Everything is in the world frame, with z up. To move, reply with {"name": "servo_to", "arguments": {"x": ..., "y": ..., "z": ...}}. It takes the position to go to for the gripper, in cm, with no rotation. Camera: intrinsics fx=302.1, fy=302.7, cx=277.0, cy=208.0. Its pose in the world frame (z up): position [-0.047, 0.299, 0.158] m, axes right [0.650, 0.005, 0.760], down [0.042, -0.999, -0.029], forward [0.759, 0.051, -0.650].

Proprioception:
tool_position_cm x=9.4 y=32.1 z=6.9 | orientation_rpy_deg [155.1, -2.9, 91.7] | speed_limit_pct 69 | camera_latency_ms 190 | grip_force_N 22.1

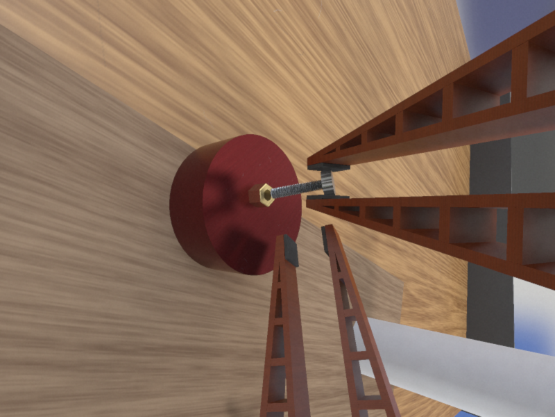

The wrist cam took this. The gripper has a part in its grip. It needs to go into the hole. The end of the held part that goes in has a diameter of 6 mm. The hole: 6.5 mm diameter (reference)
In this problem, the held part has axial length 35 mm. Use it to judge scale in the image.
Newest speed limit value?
69%

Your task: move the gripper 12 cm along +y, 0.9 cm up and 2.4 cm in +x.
{"name": "servo_to", "arguments": {"x": 11.8, "y": 44.1, "z": 7.8}}
